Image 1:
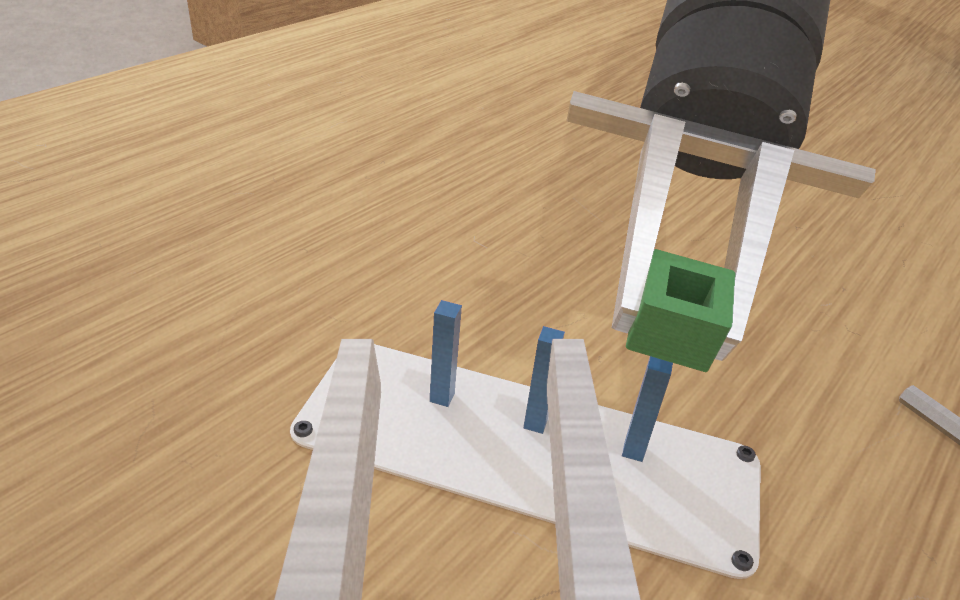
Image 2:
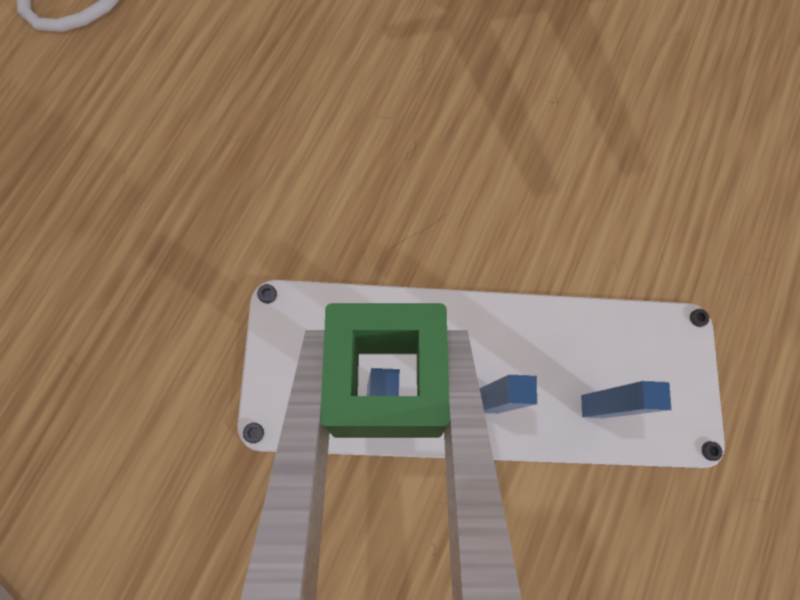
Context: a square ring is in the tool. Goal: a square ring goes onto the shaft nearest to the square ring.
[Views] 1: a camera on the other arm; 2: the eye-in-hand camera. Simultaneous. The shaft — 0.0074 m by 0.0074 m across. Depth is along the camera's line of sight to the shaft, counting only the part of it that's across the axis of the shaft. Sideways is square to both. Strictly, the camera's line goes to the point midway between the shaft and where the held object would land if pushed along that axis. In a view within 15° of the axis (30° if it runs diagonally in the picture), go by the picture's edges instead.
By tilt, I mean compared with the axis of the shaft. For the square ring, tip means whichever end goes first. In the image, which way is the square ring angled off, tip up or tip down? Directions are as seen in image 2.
Tip down
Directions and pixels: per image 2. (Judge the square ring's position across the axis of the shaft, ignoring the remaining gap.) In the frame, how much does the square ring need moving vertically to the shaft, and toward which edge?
1 mm, toward the top edge
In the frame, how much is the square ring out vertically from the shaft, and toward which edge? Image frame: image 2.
1 mm, toward the bottom edge
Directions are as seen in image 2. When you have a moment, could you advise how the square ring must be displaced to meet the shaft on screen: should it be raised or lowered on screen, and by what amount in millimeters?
Raised, 1 mm
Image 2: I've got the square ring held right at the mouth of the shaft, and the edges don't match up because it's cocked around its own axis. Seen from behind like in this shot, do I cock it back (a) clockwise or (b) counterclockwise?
a
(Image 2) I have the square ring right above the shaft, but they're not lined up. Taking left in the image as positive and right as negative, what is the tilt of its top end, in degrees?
4°
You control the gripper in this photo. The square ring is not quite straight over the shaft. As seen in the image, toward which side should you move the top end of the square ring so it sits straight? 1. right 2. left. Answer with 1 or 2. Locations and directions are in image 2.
1
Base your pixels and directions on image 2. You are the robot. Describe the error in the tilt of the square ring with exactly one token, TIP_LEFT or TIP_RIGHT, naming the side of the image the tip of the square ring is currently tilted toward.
TIP_RIGHT
